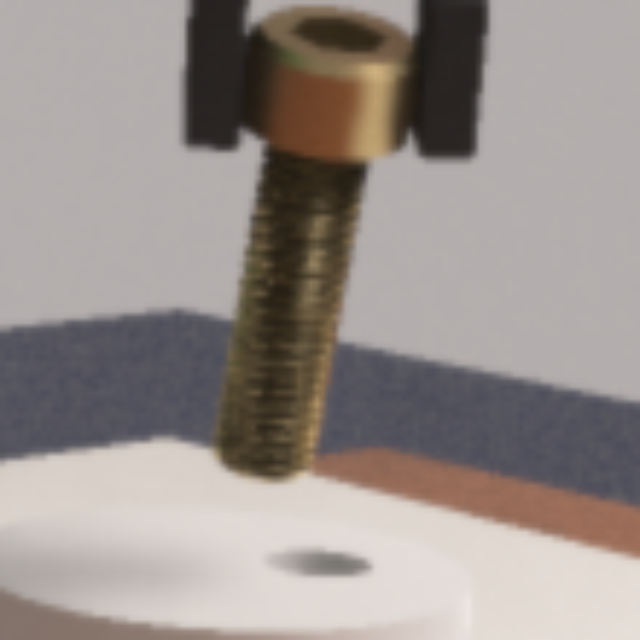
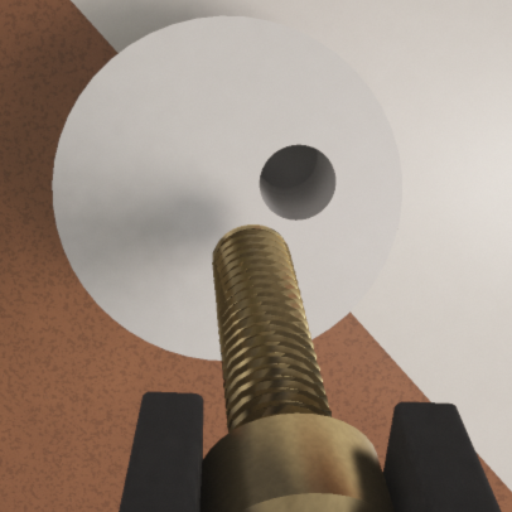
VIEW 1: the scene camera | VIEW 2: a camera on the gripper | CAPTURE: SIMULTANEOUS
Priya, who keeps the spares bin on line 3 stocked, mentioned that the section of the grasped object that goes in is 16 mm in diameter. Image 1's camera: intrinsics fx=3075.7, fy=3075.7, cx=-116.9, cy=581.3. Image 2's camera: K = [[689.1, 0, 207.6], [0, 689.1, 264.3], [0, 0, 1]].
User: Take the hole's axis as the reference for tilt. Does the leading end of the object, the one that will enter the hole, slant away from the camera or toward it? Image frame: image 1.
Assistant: away
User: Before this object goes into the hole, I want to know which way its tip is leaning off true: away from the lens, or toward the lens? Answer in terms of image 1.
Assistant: Away from the lens
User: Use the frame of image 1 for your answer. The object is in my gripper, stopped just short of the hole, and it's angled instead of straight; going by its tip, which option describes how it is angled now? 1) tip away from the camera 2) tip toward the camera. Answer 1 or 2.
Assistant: 1
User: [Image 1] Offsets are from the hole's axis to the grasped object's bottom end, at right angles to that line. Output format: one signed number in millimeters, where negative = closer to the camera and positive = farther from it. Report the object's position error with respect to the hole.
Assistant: -12.3
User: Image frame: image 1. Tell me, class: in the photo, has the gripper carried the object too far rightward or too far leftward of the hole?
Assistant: It has carried it too far leftward.
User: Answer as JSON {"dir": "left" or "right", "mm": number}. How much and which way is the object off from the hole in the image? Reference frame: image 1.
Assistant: {"dir": "left", "mm": 9.7}
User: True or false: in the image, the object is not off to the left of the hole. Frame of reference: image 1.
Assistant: False
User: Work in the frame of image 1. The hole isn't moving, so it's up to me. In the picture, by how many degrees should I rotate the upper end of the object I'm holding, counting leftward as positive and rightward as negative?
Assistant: 6°
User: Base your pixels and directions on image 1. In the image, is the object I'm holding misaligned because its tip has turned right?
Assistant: No
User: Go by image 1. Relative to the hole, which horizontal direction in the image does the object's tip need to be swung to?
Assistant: Right
